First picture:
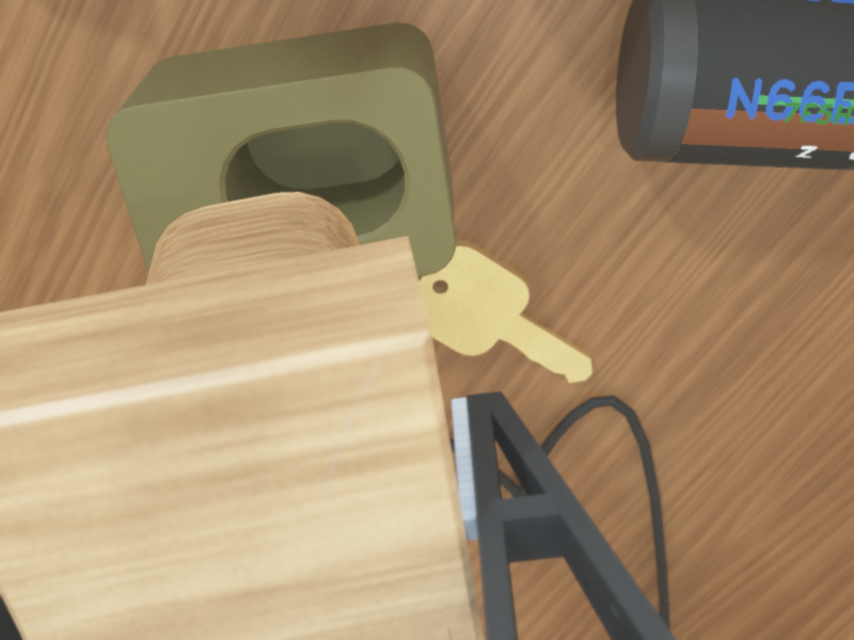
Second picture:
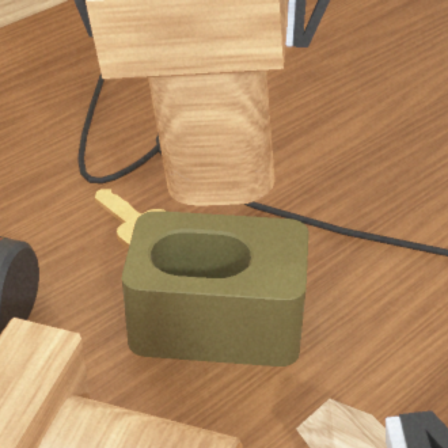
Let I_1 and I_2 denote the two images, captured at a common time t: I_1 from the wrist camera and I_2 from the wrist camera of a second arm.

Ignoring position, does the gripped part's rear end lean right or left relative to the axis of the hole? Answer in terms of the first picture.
right

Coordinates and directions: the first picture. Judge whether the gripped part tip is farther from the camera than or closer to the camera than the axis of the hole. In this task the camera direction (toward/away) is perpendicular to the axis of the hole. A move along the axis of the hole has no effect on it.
farther

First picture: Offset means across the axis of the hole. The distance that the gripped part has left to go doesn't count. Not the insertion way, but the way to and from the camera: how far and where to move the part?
3 mm closer to the camera

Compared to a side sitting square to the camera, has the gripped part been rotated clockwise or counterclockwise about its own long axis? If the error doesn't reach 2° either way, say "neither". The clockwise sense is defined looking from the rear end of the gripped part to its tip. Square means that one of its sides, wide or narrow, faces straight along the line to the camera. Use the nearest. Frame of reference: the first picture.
counterclockwise

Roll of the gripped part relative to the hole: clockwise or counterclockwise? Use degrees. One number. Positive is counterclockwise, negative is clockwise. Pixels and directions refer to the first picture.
0

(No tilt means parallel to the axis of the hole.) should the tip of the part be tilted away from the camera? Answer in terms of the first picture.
no

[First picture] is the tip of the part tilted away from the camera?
yes

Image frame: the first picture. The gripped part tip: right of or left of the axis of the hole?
left

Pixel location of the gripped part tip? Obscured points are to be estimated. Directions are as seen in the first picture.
(257, 260)

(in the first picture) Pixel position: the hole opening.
(314, 187)

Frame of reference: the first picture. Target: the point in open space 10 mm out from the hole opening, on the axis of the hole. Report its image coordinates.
(309, 208)

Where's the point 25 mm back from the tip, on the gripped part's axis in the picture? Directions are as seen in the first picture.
(253, 331)

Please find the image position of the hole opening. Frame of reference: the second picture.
(200, 252)

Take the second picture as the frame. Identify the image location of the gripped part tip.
(221, 185)

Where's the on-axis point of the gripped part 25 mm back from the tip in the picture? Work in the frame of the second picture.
(213, 120)

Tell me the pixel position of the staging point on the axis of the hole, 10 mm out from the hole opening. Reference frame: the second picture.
(200, 231)

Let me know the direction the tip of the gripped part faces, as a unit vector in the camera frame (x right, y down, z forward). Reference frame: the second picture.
[0.12, 0.69, 0.72]

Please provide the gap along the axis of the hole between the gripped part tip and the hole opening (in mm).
30

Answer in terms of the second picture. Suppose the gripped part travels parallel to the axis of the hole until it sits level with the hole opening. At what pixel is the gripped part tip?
(220, 254)

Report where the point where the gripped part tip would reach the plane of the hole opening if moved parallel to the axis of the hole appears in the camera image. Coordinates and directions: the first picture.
(278, 192)

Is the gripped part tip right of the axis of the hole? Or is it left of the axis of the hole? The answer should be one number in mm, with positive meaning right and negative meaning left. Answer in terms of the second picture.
7

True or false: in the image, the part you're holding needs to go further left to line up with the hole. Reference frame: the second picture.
True
